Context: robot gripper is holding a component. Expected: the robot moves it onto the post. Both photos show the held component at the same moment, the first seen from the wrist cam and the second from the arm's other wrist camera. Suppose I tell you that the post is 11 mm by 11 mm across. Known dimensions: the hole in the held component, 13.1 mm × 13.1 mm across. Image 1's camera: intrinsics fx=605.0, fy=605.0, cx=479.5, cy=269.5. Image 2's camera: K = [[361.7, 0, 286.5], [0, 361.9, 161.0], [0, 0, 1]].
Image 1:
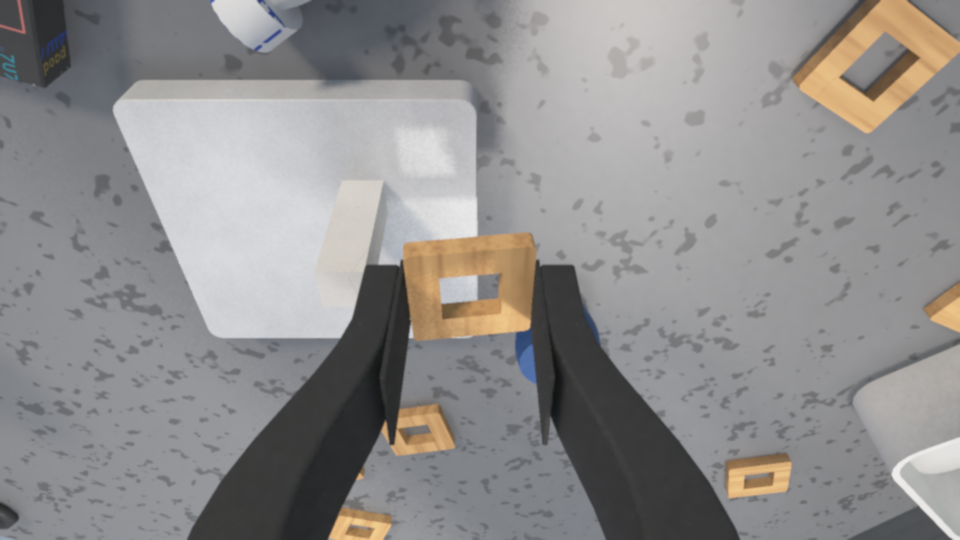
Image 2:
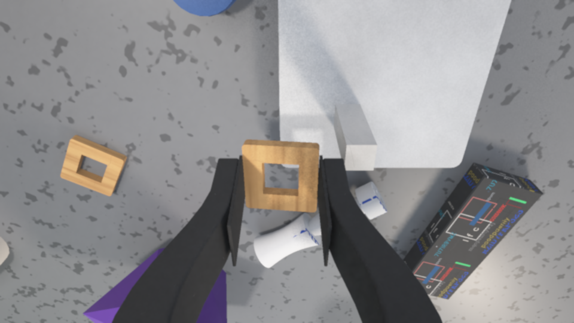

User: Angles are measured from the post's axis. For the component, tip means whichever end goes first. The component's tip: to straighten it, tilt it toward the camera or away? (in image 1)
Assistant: Away, by 3°.
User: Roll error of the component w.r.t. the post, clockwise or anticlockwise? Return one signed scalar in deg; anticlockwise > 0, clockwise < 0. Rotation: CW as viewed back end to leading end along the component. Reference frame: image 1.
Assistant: 0
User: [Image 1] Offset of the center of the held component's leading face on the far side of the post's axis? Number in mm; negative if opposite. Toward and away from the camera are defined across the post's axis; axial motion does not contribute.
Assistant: -10
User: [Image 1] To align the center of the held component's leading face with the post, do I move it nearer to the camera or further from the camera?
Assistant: Further
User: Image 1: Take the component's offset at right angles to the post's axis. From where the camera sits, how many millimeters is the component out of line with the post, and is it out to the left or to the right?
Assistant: 27 mm, to the right
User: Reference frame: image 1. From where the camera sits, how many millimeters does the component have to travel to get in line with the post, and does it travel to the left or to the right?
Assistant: 27 mm, to the left
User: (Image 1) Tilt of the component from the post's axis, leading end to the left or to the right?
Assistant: Left
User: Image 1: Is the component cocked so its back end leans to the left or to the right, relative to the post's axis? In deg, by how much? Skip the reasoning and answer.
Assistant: 7° right
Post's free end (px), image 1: [342, 289]
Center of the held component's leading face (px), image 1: [469, 281]
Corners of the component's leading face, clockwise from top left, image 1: [402, 241], [532, 230], [526, 314], [412, 325]
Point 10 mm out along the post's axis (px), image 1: [335, 322]
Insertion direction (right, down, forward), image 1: [0.00, -0.67, 0.75]
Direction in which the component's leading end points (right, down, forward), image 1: [-0.12, -0.71, 0.69]
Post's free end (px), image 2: [360, 158]
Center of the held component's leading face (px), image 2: [282, 173]
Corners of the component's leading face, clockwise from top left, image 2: [244, 138], [319, 142], [316, 205], [248, 200]
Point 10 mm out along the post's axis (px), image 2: [365, 173]
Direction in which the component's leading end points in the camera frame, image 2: [0.12, -0.48, 0.87]
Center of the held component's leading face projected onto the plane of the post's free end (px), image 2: [282, 169]
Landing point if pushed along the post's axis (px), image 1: [469, 273]
